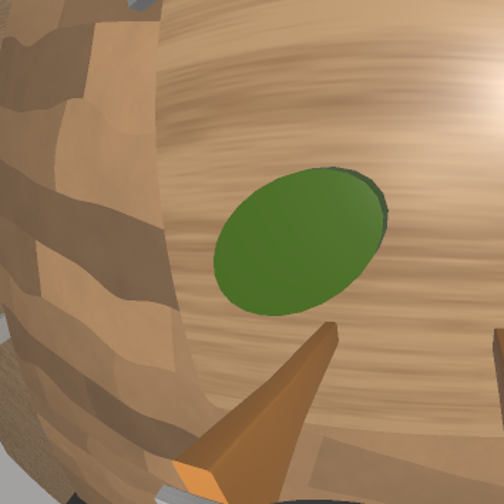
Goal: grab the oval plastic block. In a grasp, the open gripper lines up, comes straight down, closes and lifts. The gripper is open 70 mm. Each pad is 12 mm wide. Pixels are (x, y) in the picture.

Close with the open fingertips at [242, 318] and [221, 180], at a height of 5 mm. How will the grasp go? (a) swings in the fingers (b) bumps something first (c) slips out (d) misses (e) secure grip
c
